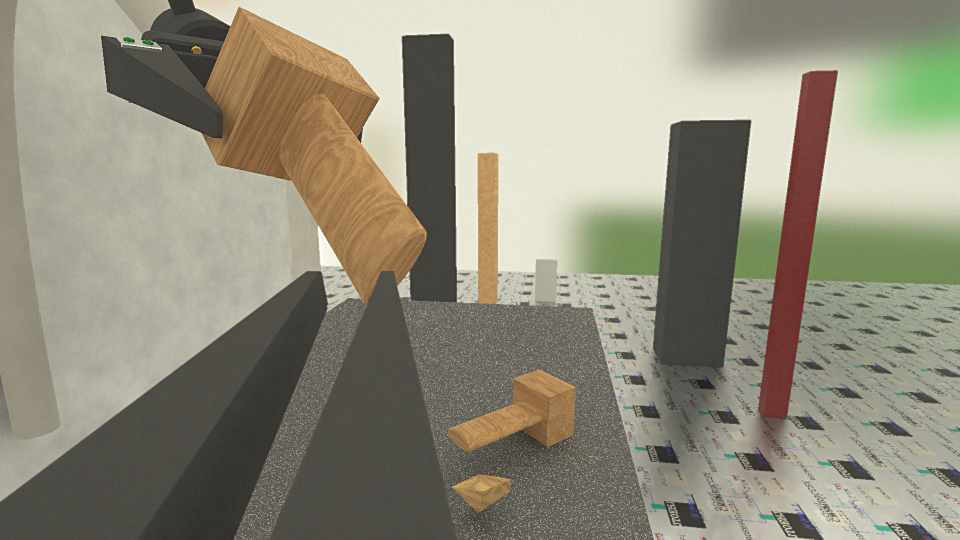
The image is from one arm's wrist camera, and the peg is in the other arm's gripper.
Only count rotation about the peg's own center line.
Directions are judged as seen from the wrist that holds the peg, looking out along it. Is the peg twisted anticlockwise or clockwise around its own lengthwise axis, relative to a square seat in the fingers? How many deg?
anticlockwise, 16 degrees
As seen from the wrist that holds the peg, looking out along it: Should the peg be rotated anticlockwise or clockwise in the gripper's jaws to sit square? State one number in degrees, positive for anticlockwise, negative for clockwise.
-16
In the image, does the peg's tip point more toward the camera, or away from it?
toward
